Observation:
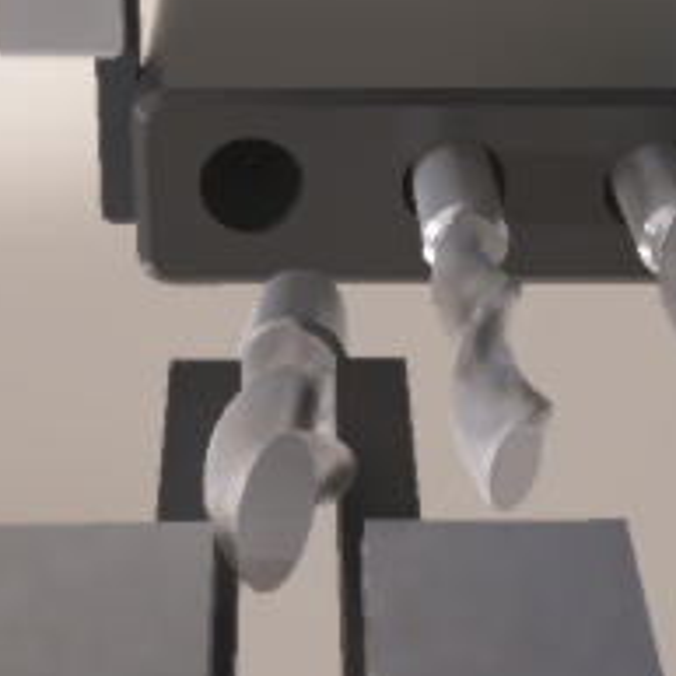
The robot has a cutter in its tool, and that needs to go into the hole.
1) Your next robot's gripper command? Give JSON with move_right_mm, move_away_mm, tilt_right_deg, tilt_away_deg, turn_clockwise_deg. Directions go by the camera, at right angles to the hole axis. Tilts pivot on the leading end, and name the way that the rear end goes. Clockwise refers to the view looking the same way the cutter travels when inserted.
{"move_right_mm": -5.3, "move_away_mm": -0.1, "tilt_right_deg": 2, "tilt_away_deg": 20, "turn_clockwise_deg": 0}
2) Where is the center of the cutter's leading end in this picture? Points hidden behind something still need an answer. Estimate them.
[299, 314]
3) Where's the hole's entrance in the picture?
[251, 186]
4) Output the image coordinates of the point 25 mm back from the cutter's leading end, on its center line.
[295, 354]
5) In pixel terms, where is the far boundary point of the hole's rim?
[251, 233]
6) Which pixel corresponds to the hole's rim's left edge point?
[199, 185]
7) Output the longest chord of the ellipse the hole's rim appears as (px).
105
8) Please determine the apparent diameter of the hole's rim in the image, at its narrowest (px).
96
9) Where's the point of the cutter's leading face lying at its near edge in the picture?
[300, 277]
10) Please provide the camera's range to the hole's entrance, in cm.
20.4 cm
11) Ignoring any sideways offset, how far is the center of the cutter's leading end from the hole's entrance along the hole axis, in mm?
31 mm
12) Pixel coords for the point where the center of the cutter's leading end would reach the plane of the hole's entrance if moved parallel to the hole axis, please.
[297, 187]
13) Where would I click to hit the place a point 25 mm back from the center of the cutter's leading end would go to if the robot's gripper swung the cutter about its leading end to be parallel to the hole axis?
[301, 448]
